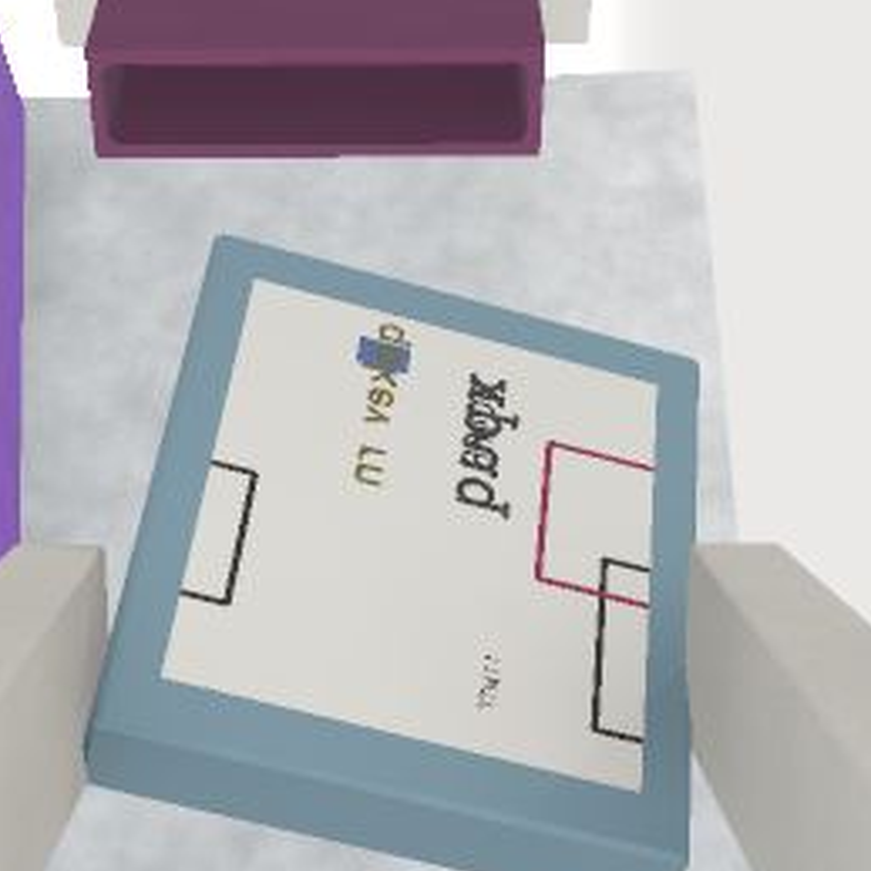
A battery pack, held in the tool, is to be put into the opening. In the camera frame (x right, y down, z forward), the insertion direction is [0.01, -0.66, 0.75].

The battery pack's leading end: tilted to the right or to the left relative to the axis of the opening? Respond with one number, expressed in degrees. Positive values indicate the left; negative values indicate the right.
-6
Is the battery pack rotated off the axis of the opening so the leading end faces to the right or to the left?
right
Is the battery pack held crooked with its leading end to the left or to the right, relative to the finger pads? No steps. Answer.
right
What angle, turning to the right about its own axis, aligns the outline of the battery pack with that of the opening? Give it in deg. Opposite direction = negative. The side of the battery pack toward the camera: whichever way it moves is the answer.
-15
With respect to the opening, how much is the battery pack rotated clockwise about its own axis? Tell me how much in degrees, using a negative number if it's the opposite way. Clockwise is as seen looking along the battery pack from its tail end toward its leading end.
15
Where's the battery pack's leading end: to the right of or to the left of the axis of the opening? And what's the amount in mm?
13.1 mm right
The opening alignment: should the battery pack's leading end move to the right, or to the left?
left
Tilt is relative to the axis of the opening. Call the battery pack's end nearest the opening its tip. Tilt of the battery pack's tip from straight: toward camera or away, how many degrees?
Toward, 10°
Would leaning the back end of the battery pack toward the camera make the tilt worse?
No
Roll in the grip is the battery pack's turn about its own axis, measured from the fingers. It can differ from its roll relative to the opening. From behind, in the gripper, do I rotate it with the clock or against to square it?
against
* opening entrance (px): (316, 104)
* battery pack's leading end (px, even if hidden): (450, 327)
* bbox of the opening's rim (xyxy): [99, 61, 530, 144]
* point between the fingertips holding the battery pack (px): (396, 641)
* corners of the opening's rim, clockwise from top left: (99, 63), (530, 61), (526, 143), (108, 144)
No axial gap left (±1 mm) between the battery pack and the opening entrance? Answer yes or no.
no
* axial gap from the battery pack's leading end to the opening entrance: 43.9 mm
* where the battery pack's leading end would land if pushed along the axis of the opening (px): (441, 101)
